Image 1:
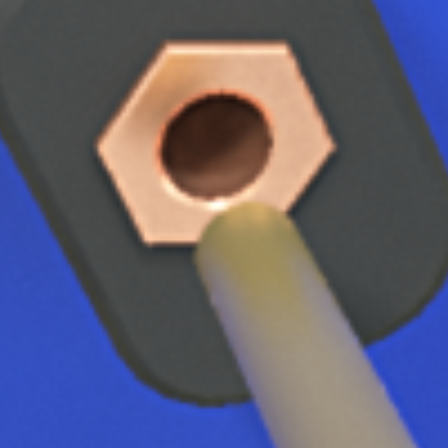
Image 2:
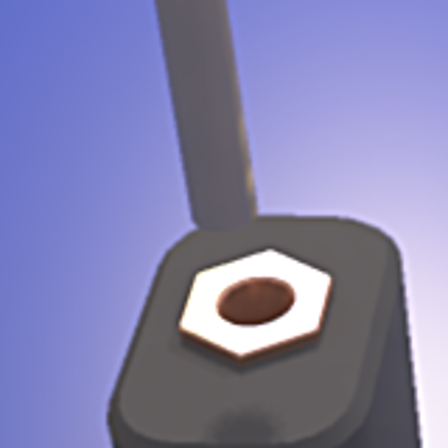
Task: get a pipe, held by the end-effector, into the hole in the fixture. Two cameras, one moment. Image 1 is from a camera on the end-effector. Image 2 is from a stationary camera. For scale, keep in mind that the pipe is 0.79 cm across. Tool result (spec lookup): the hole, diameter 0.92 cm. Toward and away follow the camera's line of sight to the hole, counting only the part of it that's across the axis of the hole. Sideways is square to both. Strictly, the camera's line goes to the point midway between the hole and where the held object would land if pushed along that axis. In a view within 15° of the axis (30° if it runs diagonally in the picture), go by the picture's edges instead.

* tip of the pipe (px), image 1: (247, 250)
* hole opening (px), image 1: (217, 149)
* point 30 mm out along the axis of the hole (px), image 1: (290, 291)
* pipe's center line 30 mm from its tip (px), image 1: (330, 421)
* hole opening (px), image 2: (255, 300)
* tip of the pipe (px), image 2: (224, 211)
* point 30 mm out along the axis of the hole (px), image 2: (225, 103)
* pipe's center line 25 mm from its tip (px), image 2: (196, 38)
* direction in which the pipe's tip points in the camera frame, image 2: [0.00, 0.83, 0.56]
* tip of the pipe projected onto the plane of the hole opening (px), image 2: (240, 312)
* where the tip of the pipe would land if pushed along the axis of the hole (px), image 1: (212, 179)

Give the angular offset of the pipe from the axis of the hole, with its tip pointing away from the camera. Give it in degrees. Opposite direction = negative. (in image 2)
0

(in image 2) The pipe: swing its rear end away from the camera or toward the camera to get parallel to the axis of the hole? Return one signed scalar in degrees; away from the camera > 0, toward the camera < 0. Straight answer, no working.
0

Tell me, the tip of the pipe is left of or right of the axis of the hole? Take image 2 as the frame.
left

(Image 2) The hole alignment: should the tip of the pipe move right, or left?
right

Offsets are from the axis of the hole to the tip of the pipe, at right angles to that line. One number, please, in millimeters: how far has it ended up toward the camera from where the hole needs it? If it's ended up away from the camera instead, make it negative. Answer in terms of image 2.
+1.6 mm

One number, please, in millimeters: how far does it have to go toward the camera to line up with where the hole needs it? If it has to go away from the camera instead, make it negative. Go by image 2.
-1.6 mm

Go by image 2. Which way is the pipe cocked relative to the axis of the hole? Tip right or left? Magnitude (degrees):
0°
